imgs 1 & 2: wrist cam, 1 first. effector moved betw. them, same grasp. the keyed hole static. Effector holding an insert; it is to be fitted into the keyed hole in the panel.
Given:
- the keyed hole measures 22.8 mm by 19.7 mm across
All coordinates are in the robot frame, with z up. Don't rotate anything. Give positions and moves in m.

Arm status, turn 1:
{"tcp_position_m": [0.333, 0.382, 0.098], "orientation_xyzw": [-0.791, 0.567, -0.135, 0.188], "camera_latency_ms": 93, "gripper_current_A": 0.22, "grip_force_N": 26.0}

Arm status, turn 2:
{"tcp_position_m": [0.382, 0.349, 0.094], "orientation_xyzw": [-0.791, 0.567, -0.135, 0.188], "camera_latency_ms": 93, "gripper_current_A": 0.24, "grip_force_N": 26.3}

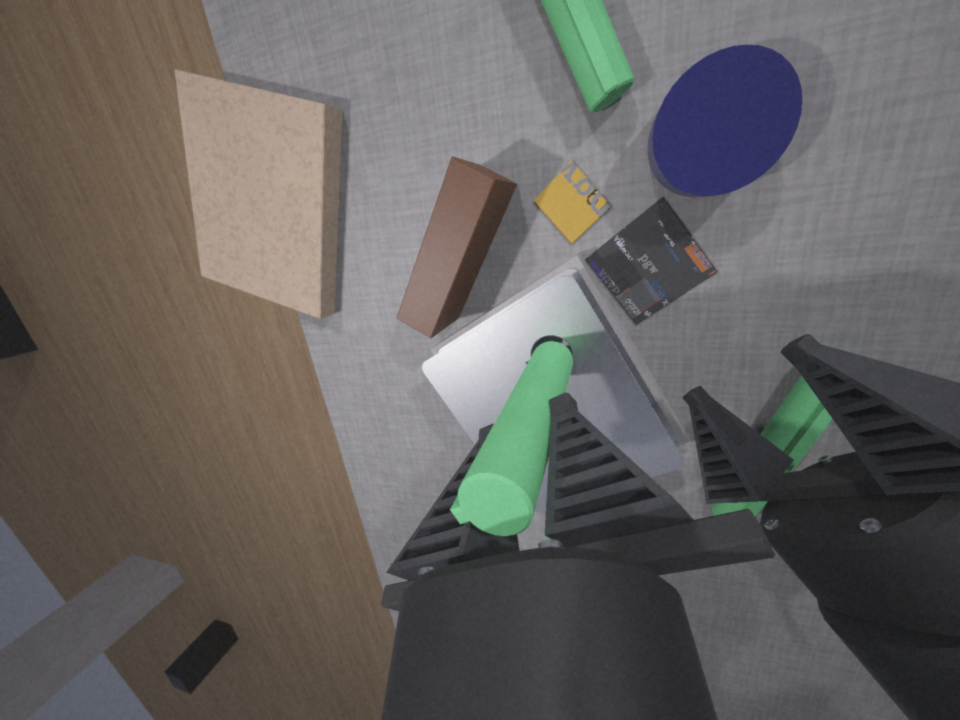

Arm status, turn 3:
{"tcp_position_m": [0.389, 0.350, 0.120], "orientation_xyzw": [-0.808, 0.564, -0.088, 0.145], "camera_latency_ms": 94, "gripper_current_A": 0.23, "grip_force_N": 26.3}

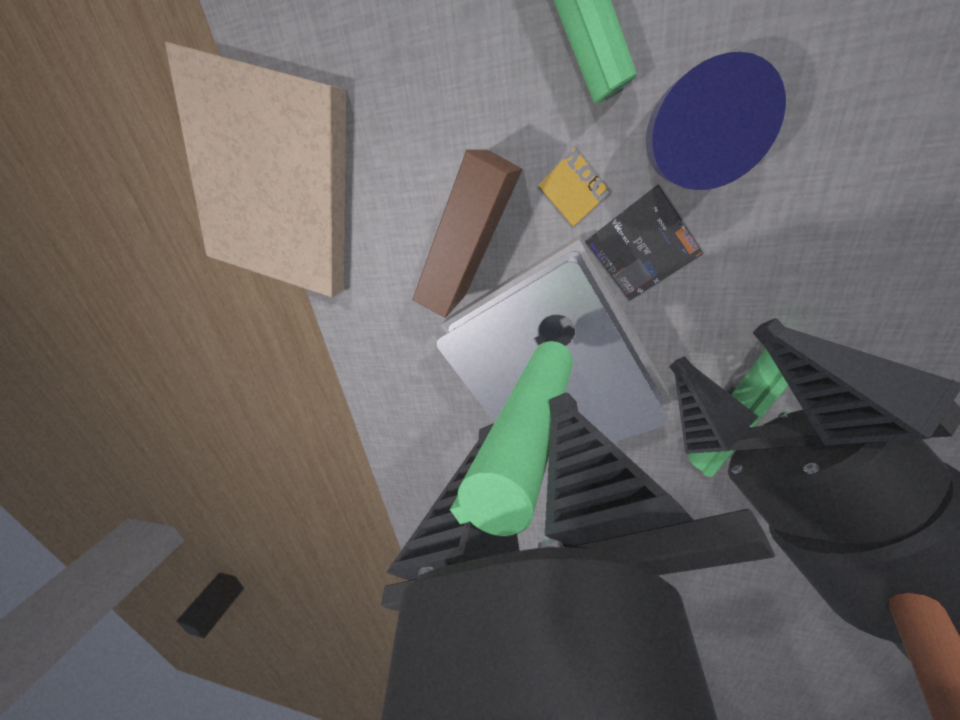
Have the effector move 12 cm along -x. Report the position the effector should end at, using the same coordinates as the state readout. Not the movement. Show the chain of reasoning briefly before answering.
Now at [0.389, 0.350, 0.120]
Move by [-0.120, 0.000, 0.000]
x: 0.389 - 0.120 = 0.269
y: 0.350 + 0.000 = 0.350
z: 0.120 + 0.000 = 0.120
Answer: [0.269, 0.350, 0.120]
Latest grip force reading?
26.3 N
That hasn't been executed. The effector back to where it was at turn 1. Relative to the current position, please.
[-0.056, 0.032, -0.022]
